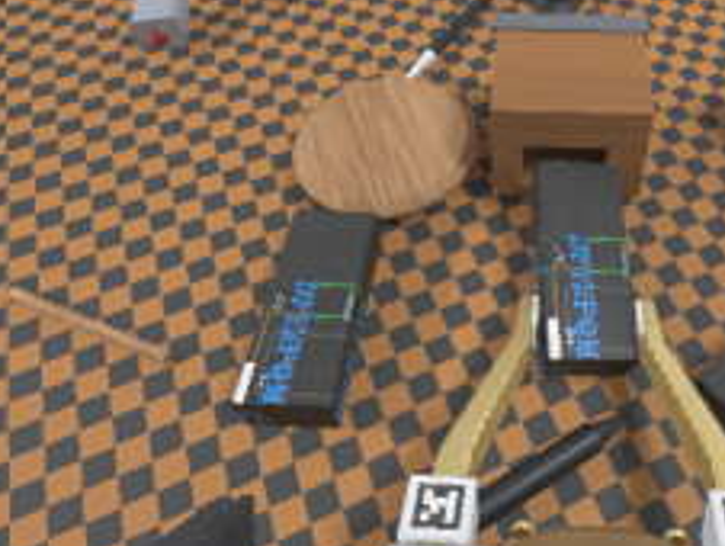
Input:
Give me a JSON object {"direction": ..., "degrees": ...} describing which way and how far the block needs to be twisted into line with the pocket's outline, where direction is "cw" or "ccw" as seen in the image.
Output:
{"direction": "ccw", "degrees": 11}
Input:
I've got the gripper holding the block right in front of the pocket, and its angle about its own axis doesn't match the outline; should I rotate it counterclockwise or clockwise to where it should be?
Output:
Rotate it 11° counterclockwise.
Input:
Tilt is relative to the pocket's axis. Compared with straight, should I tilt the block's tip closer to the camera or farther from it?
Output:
Farther from the camera.
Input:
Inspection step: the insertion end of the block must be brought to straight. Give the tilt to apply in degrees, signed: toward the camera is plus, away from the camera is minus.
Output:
-9°
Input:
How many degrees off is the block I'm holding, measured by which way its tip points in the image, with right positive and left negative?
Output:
-3°
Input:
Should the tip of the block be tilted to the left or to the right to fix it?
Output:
The tip should be tilted to the right.
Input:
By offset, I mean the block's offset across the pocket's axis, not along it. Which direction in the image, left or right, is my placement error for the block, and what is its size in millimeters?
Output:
Right, 3.4 mm
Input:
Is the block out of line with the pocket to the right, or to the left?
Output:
right
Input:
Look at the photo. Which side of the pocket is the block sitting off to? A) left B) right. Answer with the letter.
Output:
B
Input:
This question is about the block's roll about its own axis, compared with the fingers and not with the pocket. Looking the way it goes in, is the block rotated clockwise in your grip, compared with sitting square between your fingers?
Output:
Yes
